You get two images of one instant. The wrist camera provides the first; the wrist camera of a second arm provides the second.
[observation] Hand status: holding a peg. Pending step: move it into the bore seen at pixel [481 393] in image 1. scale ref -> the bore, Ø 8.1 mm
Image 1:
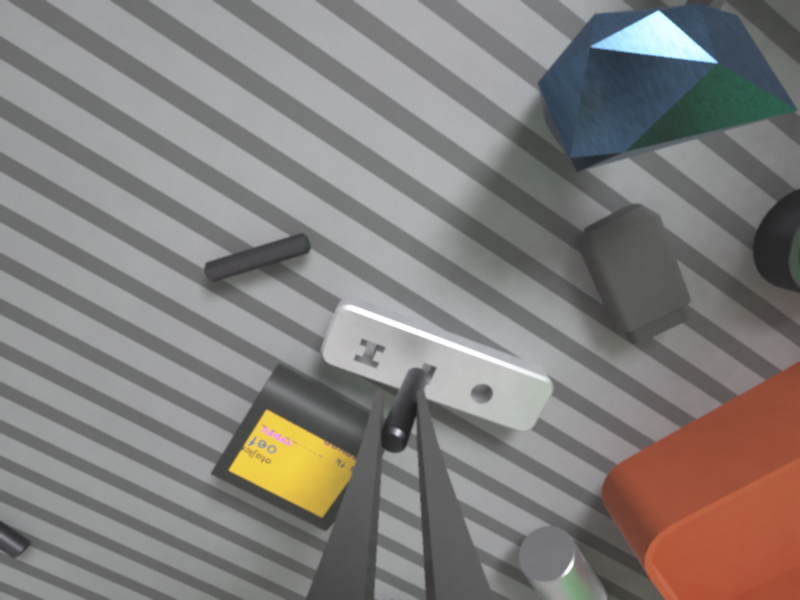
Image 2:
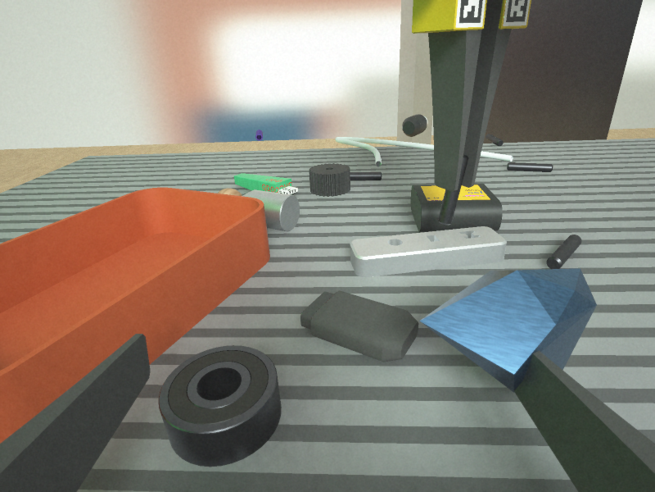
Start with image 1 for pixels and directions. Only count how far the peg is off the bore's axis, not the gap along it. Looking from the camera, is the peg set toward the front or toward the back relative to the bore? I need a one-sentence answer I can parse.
It is set toward the front.

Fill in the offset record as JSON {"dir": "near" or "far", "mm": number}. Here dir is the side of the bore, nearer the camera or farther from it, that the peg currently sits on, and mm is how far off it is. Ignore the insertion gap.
{"dir": "near", "mm": 17.3}

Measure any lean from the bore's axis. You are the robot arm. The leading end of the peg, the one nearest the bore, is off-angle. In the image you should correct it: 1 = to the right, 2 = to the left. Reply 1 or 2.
2

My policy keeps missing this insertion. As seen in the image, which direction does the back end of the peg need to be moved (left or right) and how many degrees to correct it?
Right, 12 degrees

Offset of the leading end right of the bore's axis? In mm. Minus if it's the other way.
-20.1

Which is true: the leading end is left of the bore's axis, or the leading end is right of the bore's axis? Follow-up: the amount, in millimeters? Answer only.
Left, 20.1 mm

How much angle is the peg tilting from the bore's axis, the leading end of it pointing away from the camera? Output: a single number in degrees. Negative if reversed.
3
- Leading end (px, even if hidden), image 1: (417, 376)
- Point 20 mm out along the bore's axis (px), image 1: (493, 425)
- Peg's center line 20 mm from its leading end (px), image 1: (405, 407)
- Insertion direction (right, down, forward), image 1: [0.00, -0.28, 0.96]
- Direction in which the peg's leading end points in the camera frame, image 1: [0.21, -0.27, 0.94]
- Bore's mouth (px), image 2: (395, 242)
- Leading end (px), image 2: (444, 223)
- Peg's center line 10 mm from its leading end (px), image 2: (448, 205)
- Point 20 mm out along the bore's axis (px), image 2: (396, 208)
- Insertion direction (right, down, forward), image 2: [0.04, 0.90, 0.44]
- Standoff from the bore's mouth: 9.4 mm
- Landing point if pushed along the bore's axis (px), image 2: (442, 239)
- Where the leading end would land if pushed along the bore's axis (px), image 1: (416, 364)
